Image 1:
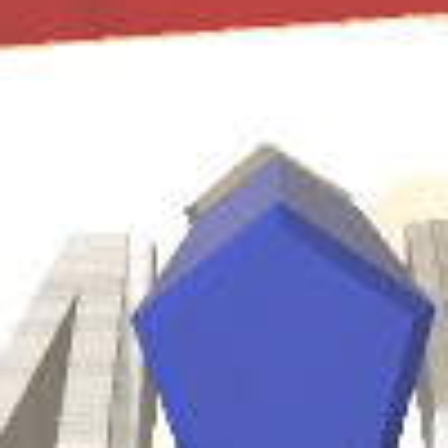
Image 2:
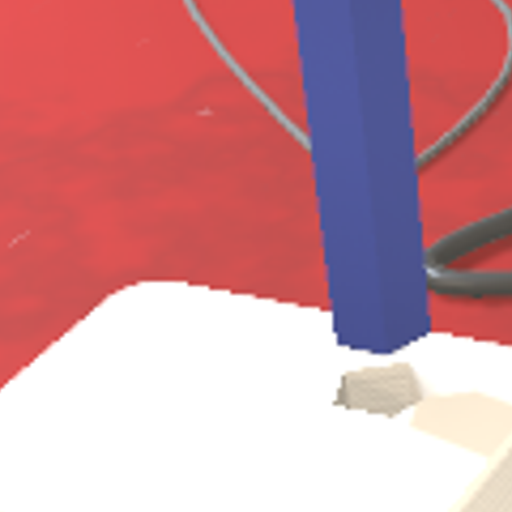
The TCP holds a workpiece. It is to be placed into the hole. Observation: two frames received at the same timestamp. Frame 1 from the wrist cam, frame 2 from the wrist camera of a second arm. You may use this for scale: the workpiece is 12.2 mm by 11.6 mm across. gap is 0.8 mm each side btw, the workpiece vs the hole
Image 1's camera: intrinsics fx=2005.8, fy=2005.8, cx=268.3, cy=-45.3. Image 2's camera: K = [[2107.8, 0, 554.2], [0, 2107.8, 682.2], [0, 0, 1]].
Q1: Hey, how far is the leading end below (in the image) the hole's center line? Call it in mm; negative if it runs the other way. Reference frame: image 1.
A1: 0

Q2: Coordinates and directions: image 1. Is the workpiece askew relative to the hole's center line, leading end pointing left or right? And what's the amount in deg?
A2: 0°
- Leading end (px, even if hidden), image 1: (280, 238)
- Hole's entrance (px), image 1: (272, 232)
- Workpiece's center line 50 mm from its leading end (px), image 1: (283, 306)
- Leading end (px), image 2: (382, 335)
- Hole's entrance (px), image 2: (383, 388)
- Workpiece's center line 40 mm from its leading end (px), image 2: (349, 29)
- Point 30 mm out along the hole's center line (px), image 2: (359, 173)
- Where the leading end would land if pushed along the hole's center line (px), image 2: (388, 389)
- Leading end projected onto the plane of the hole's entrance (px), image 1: (280, 231)

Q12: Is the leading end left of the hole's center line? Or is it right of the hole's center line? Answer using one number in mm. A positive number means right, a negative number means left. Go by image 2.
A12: +1

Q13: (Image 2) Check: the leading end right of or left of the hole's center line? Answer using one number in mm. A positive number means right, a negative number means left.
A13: +1
